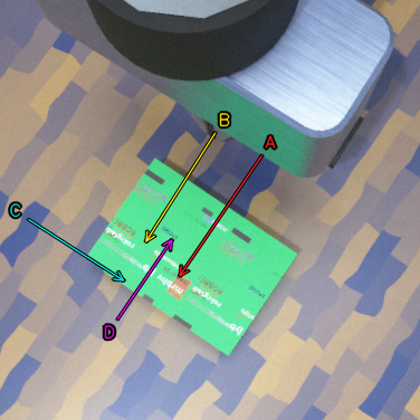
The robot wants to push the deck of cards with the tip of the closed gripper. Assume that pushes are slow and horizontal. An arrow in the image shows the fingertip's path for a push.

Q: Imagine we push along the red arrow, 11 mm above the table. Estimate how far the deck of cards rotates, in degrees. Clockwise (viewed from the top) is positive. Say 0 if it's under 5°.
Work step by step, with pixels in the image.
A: The push goes from (261, 155) to (179, 275).
In the image, it goes mostly down.
The center of mass is at (192, 258).
The push's line passes through the center of mass.
Pushing down, through the center of mass, slides it with almost no turn.
Answer: 0
